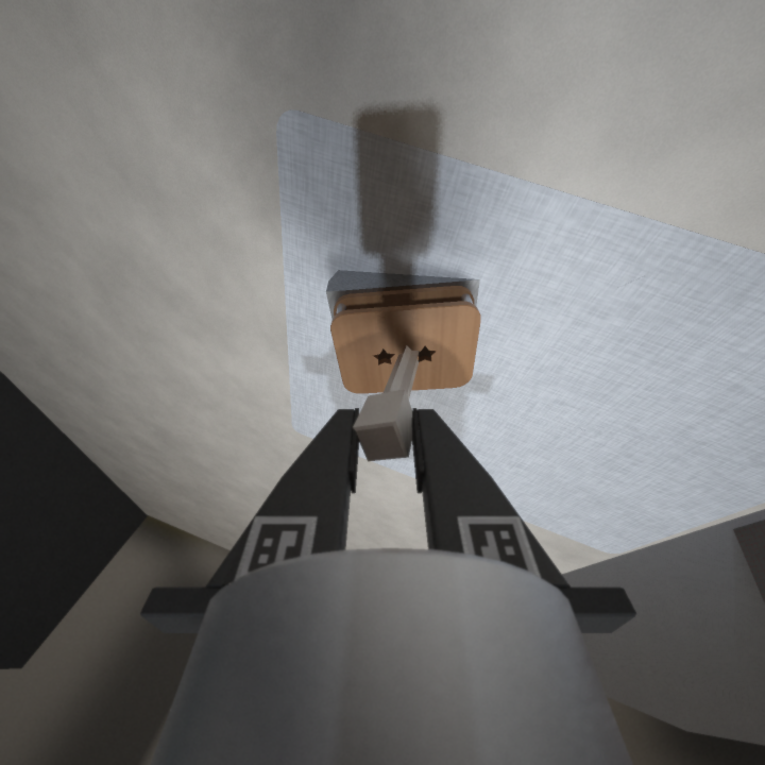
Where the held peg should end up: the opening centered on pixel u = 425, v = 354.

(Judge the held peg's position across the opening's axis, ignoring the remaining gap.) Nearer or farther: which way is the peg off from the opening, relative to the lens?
Nearer
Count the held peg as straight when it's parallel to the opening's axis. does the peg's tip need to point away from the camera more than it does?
no
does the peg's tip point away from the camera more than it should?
yes
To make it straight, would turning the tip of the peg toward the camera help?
Yes
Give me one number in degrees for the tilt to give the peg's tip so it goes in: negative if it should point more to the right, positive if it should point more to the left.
+10°
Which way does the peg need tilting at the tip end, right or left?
Left
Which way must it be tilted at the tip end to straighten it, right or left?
left
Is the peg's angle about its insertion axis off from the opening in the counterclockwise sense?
Yes.
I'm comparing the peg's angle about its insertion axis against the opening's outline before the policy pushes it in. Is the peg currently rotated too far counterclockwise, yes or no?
Yes.
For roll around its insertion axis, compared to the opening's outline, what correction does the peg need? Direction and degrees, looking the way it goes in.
Clockwise 15°
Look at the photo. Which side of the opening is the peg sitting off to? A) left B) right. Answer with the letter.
A
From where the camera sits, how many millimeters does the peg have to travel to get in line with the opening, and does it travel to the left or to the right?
8.4 mm, to the right
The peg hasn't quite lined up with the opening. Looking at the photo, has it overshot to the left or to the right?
It has overshot to the left.
